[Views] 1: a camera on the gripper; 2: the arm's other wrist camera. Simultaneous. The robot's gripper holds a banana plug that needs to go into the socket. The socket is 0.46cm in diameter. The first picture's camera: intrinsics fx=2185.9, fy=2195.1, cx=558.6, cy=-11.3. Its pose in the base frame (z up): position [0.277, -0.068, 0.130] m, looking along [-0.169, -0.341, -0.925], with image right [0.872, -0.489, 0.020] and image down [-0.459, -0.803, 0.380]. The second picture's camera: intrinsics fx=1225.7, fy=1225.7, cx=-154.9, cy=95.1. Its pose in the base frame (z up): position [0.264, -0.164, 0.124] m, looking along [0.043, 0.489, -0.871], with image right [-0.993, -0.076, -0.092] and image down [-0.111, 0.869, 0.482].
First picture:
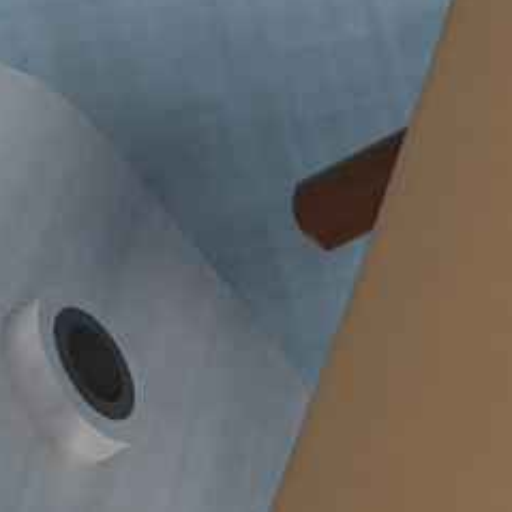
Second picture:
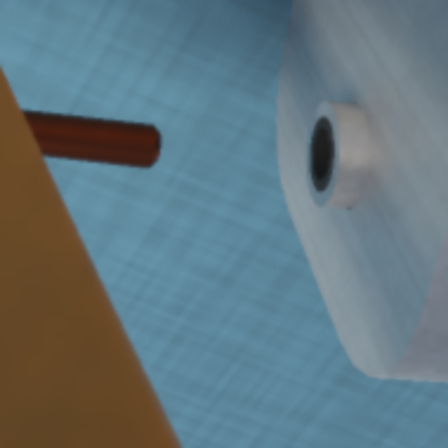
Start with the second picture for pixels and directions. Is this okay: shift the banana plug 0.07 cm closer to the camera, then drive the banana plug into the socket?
No. Tilt the banana plug's back end 3 degrees down in the image, pivoting on its tip. Then make that move, and push it straight in.
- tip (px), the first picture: (305, 221)
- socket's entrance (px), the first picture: (94, 363)
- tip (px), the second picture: (157, 147)
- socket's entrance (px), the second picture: (322, 154)
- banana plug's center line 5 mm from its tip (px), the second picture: (100, 140)
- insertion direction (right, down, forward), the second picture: [1.00, 0.05, -0.07]
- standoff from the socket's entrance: 1.39 cm
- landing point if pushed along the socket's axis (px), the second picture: (319, 156)
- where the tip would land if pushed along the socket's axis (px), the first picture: (89, 351)
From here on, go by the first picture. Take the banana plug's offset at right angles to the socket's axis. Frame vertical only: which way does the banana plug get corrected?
Toward the bottom
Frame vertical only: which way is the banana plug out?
Toward the top
